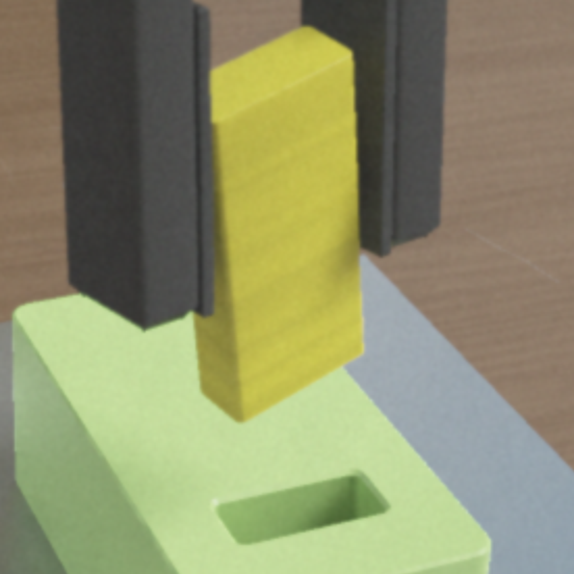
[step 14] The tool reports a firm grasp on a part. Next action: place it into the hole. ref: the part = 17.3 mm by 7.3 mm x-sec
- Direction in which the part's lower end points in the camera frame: [0.09, 0.80, 0.59]
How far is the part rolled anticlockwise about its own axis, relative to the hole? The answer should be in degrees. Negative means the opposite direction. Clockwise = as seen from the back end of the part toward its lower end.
+14
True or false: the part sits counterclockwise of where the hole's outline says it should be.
True.
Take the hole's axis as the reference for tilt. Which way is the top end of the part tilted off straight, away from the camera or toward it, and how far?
Toward the camera, 9 degrees
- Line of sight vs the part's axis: 49°
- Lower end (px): x=282, y=371
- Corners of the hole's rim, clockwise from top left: x=210, y=502, x=357, y=469, x=389, y=509, x=239, y=543
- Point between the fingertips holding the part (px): x=259, y=265
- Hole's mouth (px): x=299, y=505
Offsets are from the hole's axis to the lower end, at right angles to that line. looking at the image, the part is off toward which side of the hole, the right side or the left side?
the left side
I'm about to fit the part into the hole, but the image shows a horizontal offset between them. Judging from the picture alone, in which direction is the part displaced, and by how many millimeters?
Left, 3 mm.
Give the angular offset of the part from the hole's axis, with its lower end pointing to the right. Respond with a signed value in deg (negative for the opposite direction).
+5
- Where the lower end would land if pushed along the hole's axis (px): x=275, y=504
